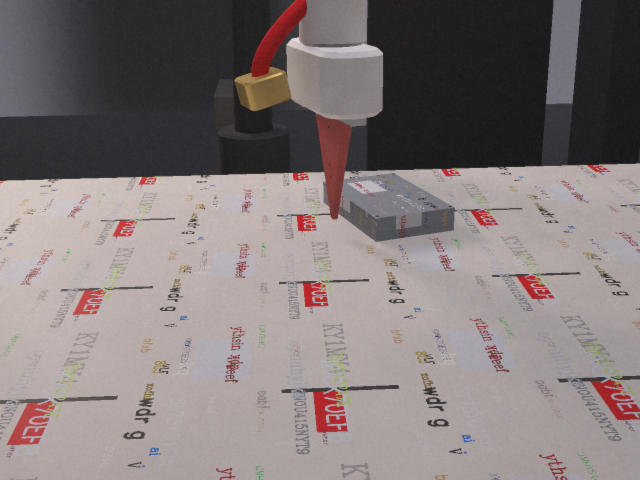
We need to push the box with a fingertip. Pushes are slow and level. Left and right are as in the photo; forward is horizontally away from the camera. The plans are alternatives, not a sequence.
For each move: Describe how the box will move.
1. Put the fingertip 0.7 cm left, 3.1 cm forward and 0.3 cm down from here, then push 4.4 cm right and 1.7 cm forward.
It slides along with almost no turn.
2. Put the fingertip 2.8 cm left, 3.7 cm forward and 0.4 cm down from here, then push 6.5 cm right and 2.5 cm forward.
It slides, and turns clockwise by about 10° (seen from above).
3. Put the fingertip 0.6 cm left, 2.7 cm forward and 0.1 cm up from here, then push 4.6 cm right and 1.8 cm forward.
It slides along with almost no turn.
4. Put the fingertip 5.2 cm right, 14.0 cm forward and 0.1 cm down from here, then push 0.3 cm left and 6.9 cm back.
It slides along with almost no turn.
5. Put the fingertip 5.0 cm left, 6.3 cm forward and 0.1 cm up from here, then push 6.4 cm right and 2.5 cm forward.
It slides, and turns clockwise by about 15° (seen from above).
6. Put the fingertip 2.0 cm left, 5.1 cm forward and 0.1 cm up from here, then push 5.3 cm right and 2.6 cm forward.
It slides, and turns clockwise by about 20° (seen from above).
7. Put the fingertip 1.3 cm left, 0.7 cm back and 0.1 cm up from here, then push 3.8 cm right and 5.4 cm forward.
It slides, and turns clockwise by about 10° (seen from above).
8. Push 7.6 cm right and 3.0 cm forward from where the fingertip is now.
It slides, and turns counterclockwise by about 35° (seen from above).
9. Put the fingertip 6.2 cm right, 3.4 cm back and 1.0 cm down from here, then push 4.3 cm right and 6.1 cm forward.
It slides, and turns counterclockwise by about 25° (seen from above).
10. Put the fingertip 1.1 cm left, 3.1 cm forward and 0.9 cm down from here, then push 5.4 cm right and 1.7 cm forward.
It slides along with almost no turn.
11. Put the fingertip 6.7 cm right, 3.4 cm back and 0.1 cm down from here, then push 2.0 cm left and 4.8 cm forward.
It slides, and turns clockwise by about 5° (seen from above).
